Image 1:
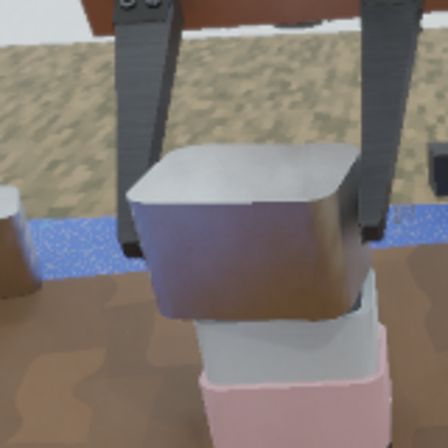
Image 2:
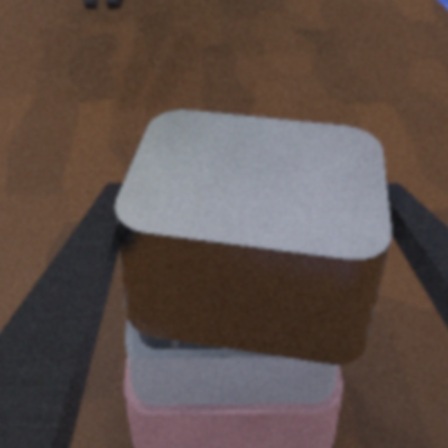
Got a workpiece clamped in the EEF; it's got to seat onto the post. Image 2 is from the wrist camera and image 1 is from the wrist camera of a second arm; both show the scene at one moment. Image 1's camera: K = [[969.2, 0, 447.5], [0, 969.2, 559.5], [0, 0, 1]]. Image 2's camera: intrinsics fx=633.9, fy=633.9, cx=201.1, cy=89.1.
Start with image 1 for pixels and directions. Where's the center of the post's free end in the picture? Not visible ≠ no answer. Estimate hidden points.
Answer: [287, 292]
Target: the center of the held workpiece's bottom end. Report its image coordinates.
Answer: [268, 285]
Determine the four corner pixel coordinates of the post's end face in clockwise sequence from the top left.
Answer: [211, 271], [374, 263], [371, 316], [190, 324]
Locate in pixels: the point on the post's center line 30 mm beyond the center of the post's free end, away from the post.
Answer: [271, 184]
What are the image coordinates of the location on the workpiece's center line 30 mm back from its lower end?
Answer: [247, 177]
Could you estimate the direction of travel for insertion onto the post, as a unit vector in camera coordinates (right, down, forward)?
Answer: [0.03, 0.78, 0.63]
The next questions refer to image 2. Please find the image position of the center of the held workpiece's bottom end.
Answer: [250, 275]
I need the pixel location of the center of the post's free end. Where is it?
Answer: [231, 288]
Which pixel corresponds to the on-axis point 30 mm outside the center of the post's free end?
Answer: [231, 197]
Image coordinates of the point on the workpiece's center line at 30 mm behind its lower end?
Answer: [256, 178]
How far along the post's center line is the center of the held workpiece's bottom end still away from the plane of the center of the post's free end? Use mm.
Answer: 2.9 mm
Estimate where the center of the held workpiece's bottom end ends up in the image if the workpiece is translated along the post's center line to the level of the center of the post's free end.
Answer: [250, 283]
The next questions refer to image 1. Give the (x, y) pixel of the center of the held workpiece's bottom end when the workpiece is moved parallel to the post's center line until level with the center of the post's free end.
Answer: [270, 295]
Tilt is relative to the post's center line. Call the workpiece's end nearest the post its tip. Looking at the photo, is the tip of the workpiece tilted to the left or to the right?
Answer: To the right.
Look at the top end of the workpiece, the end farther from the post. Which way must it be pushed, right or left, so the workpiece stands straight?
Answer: Right
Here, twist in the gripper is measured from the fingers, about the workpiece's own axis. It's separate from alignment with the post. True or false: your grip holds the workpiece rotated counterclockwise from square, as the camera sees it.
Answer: False
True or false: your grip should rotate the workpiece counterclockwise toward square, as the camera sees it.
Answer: True
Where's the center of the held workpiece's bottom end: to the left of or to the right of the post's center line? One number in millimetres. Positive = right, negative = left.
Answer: -4.9
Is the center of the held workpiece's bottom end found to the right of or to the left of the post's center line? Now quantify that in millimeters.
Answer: Left, 4.9 mm
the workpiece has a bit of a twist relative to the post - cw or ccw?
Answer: cw
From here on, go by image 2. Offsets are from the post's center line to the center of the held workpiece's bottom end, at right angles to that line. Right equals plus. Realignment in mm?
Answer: -4.6 mm
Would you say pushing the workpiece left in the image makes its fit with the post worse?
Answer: No
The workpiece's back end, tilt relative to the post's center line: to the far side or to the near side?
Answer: Far side
